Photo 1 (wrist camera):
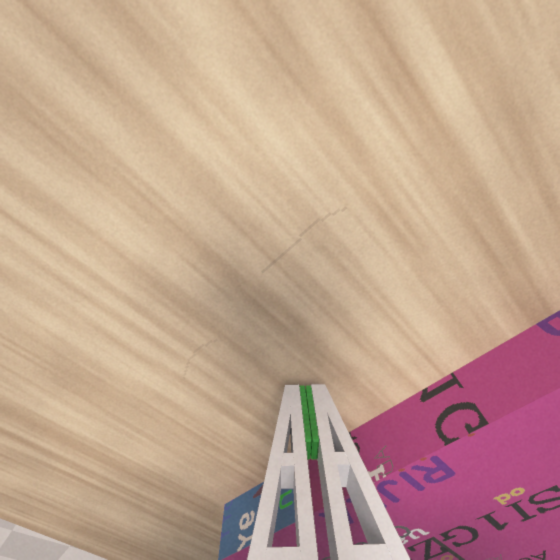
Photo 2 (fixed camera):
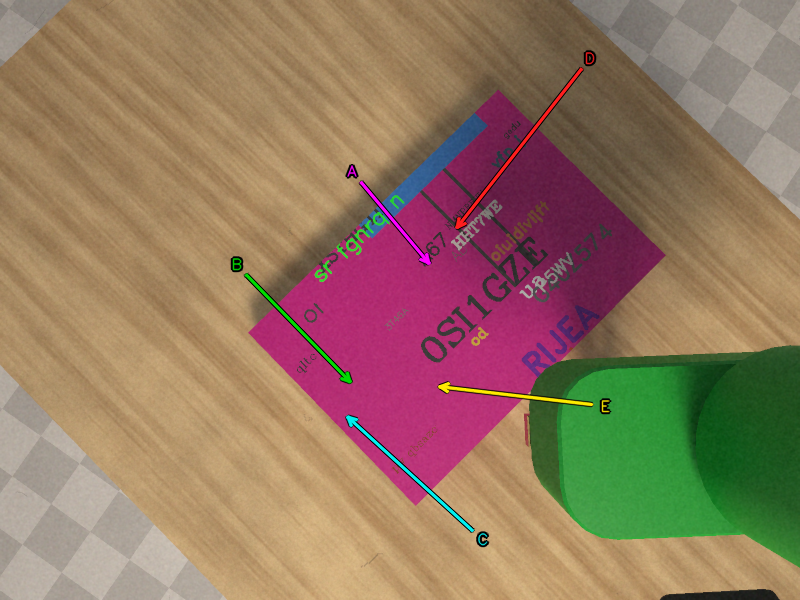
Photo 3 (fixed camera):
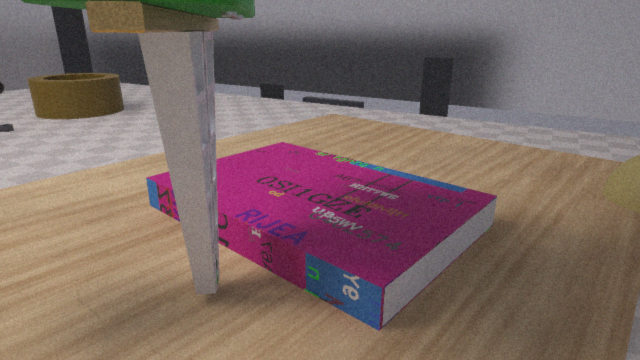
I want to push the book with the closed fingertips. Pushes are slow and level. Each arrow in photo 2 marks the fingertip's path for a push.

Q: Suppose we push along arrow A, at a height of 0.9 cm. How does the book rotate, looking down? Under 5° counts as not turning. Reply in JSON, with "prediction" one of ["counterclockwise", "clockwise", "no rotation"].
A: {"prediction": "no rotation"}

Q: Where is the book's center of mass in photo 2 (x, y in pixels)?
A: [455, 295]
